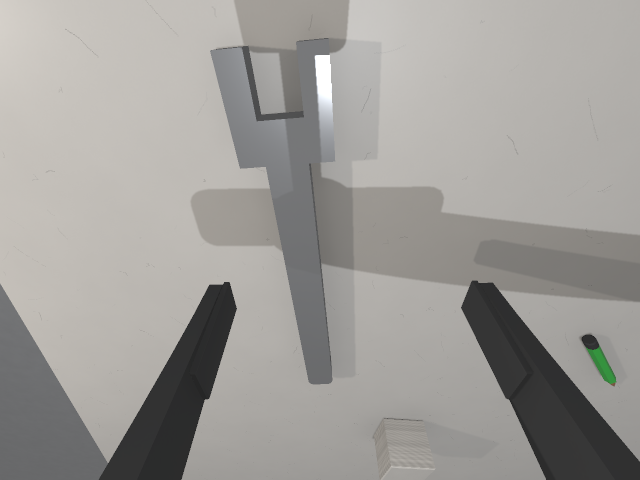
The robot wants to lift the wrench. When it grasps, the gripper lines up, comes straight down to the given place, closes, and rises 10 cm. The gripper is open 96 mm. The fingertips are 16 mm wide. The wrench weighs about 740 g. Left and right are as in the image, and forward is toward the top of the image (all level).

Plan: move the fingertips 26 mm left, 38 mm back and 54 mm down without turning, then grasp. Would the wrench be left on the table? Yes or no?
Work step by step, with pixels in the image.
Open fingertips: [224, 273] and [374, 272]
Their height above the table: 20 mm
Way in: clear.
Between the pads: nothing. They close 6 mm short of it.
Answer: Yes
